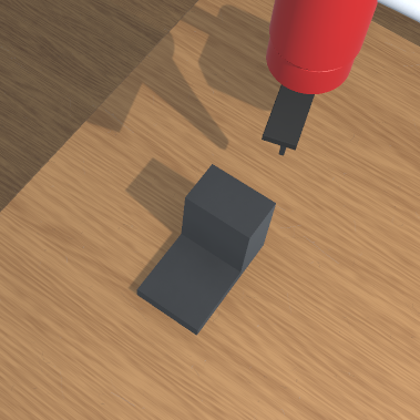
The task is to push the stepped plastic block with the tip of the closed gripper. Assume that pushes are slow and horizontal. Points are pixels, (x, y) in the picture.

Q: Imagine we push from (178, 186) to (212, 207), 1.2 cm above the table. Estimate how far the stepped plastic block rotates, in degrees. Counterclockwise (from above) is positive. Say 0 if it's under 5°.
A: -10
